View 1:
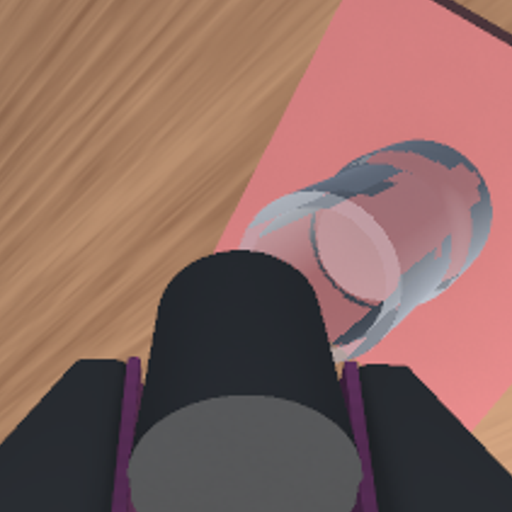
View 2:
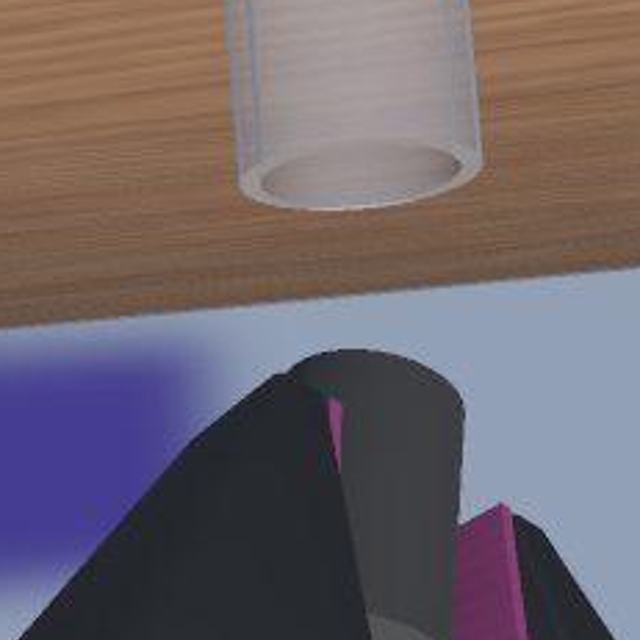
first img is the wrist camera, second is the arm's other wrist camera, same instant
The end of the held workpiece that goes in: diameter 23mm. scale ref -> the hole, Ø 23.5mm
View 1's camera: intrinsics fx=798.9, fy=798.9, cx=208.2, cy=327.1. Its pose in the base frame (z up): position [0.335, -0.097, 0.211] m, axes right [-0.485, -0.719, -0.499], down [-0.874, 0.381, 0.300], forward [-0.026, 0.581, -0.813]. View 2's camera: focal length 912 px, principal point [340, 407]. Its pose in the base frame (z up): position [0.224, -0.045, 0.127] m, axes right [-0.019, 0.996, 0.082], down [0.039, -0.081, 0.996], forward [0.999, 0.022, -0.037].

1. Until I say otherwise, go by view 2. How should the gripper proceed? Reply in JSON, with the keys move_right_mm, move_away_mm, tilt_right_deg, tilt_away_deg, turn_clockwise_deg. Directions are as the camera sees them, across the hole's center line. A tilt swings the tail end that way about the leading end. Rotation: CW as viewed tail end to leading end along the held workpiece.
{"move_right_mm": 0.9, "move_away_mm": -0.9, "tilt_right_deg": 12, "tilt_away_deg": 31, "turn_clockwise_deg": 0}
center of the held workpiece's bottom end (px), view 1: [238, 320]
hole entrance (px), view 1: [314, 279]
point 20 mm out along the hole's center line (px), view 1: [259, 315]
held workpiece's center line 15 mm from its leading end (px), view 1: [241, 394]
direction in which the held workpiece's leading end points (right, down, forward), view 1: [0.01, -0.59, 0.81]
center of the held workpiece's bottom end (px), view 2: [371, 404]
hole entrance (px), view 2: [360, 178]
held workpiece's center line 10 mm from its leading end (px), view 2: [359, 479]
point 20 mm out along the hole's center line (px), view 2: [375, 347]
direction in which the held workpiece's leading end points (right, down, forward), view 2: [0.16, -0.84, 0.52]
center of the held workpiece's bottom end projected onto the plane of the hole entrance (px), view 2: [353, 181]
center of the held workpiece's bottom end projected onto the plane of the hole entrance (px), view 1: [316, 272]

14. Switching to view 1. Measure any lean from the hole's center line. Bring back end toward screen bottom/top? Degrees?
Toward screen top, 16°

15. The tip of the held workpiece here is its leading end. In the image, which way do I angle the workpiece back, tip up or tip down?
Tip down
